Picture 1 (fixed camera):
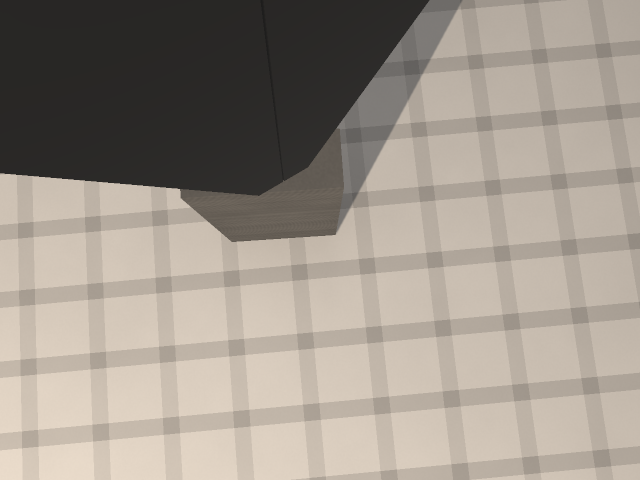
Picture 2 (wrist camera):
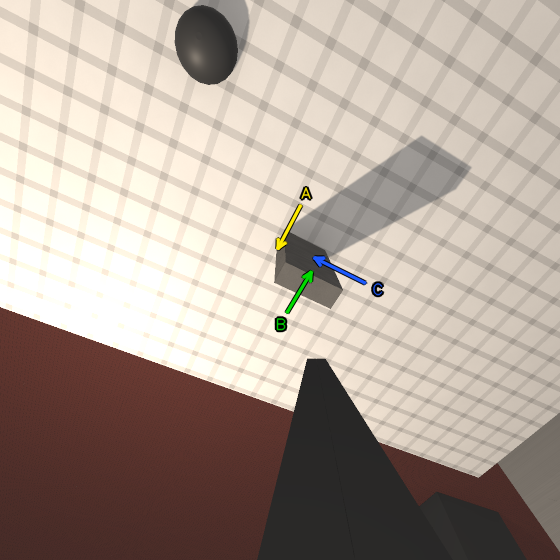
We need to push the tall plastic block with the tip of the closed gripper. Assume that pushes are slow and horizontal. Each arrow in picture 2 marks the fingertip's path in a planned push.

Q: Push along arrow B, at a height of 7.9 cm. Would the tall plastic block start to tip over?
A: Yes.
